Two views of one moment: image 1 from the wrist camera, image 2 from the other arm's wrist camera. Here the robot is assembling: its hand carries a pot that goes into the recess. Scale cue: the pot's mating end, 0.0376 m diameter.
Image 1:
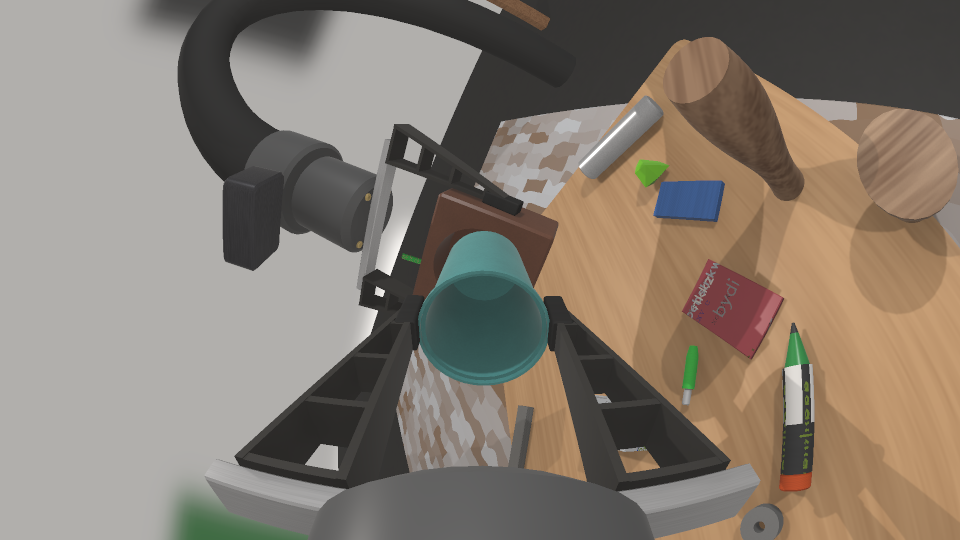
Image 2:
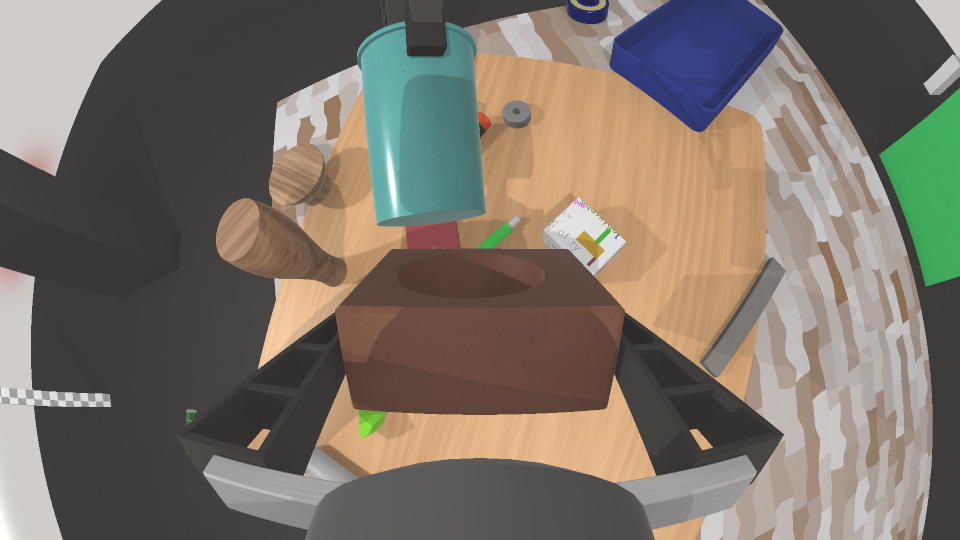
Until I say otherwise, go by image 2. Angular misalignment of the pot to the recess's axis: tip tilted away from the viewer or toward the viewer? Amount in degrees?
toward, 15 degrees
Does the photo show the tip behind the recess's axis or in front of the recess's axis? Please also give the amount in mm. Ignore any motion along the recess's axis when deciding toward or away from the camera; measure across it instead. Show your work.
Image 2: tip at [431, 218], recess at [469, 271]
Image 1: tip at [484, 267], recess at [475, 272]
Let g be the gap along the axis, d the offset away from image 2's camera, and s the offset to the right in image 2
s ≈ -12.6 mm
In image 2 it looks 18.0 mm out along the axis: 0.96 g + 0.29 d + 0.02 s = 18.0
In image 1 it looks 2.1 mm across the axis (right is positive): 0.93 d + 0.37 s = 2.1
Solving: g = 16.8 mm, d = 7.3 mm
So: behind, 7.3 mm
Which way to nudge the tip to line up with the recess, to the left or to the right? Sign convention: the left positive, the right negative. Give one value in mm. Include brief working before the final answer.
Tip at [431, 218], recess at [469, 271]
Gap along the axis ≈ 16.8 mm
Pushed straight in, it lands at [432, 265]
Its miss has a component of 36.4 px to the left
Scale that way ≈ 2.9 px/mm
Offset = 36.4 / 2.9 = 12.6 mm
So: -12.6
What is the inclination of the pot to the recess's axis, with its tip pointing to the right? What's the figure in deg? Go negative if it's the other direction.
5
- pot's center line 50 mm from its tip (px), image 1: [483, 313]
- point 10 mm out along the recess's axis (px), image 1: [469, 279]
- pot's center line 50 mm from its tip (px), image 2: [419, 86]
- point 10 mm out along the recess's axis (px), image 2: [469, 242]
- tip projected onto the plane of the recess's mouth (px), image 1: [492, 256]
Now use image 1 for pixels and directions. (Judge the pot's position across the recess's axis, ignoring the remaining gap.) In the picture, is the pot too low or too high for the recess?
It's too high in the picture.
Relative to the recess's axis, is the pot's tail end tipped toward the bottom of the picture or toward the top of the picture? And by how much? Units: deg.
up, 2 degrees
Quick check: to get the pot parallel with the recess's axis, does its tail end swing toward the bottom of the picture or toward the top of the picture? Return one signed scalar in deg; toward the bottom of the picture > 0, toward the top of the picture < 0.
2
